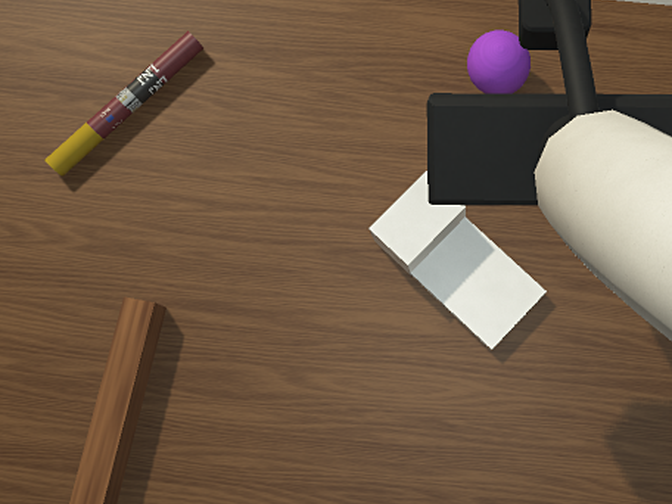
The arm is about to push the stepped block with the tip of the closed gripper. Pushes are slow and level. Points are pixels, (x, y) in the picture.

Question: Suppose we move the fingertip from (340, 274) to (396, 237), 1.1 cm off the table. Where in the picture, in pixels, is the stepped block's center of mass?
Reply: (440, 246)

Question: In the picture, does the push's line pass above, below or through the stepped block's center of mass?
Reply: Above it

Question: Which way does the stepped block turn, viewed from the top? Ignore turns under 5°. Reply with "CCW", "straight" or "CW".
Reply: CW
